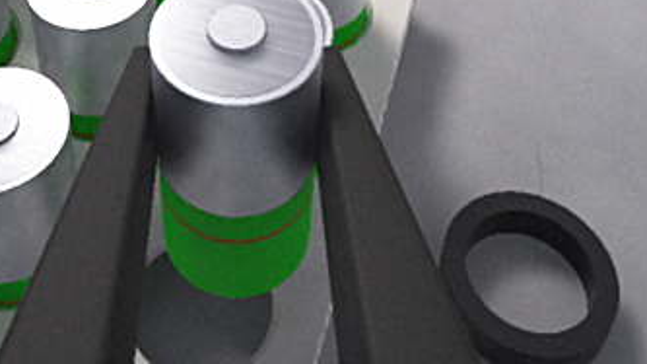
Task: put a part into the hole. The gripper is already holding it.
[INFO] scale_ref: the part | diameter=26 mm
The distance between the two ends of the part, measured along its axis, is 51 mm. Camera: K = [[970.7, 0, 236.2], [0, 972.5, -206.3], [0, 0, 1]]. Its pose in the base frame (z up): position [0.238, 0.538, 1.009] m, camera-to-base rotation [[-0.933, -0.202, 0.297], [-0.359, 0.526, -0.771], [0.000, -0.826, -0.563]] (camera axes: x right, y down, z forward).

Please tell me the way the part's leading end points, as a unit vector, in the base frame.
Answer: [0.00, 0.00, -1.00]
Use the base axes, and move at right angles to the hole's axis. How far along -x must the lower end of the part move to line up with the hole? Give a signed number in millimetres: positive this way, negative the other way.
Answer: -5
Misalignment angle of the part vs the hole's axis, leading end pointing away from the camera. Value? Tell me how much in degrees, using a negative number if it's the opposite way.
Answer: 0.0
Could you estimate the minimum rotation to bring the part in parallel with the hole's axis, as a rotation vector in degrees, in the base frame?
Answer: [0, 0, 0]
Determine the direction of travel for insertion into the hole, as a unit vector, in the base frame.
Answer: [0.00, 0.00, -1.00]
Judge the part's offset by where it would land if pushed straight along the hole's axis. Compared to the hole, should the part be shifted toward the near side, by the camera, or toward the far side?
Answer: Toward the near side, 4 mm.
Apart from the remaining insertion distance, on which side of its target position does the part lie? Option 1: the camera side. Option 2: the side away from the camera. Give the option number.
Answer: 2
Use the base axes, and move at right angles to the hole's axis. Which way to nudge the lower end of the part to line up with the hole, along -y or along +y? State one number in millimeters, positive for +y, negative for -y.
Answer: 7
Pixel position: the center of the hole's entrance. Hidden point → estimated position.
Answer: [199, 298]
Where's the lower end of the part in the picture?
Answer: [236, 226]
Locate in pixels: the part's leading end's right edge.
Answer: [309, 224]
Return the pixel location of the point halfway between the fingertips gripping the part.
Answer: [236, 88]
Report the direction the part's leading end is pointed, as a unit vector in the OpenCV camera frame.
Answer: [0.00, 0.83, 0.56]
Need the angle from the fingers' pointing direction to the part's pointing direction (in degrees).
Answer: 73.5°
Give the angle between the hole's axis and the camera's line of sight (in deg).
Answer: 28.4°
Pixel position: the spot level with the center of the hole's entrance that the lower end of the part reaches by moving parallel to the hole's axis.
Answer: [236, 273]
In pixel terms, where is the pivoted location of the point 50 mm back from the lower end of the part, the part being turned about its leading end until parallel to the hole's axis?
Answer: [236, 32]
